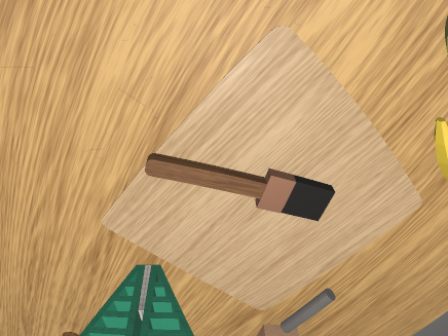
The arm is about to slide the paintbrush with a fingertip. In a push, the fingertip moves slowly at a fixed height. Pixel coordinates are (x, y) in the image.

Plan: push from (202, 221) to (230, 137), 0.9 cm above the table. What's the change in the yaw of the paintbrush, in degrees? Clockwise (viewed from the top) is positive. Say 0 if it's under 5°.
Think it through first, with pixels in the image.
In the image, it goes mostly up.
The center of mass is at (258, 187).
The push's line passes left of the center of mass.
Pushing up, left of the center of mass, turns it clockwise.
Answer: 35
